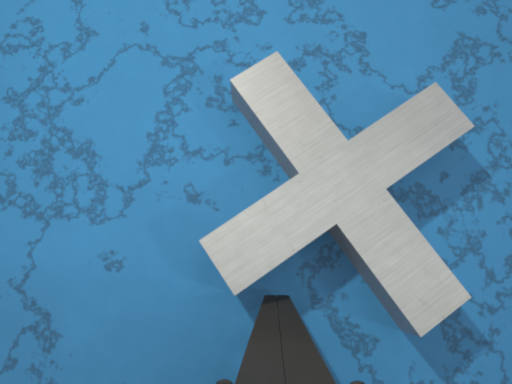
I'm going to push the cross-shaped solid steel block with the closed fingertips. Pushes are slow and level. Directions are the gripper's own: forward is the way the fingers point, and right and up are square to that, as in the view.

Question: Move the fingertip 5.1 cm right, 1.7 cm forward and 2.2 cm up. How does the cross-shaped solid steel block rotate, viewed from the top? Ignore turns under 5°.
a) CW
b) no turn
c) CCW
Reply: c
